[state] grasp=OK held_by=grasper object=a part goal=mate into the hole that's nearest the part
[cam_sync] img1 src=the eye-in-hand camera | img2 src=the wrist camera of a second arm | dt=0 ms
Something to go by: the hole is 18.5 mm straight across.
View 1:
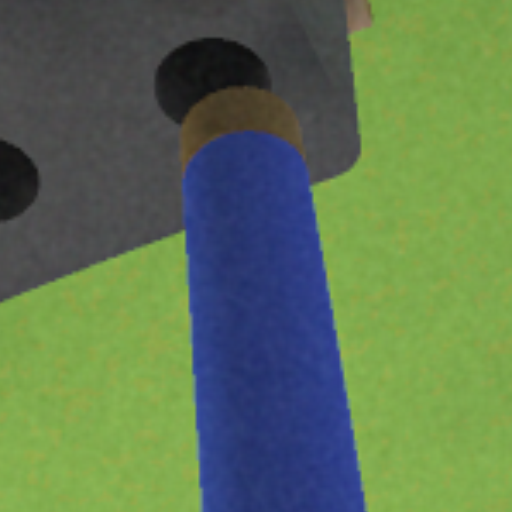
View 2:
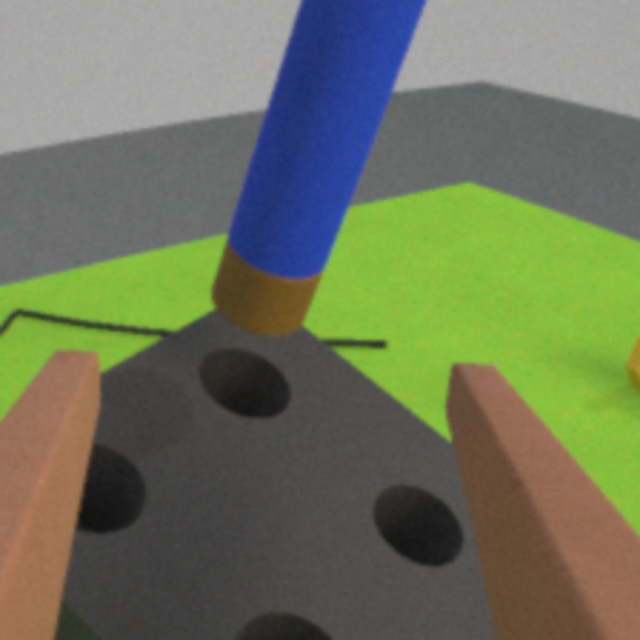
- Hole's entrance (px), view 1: [212, 86]
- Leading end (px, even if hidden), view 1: [240, 134]
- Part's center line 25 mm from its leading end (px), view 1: [251, 229]
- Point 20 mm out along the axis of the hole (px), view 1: [210, 158]
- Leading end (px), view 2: [257, 307]
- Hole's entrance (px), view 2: [245, 382]
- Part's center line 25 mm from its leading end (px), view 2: [296, 191]
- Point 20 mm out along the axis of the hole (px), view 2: [282, 304]
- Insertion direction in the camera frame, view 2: [-0.33, 0.71, 0.61]
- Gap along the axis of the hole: 15.5 mm
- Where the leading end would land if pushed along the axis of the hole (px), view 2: [229, 366]
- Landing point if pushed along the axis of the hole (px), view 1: [240, 79]
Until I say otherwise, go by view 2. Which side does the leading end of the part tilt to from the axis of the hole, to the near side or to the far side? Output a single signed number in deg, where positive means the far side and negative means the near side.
-1
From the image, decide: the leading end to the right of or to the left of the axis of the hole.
Left
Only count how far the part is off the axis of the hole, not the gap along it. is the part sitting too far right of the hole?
no
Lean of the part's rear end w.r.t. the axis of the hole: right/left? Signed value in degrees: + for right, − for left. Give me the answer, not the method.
-5
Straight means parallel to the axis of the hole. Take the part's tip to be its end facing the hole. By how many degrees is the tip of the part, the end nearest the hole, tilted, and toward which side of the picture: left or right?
5° to the right
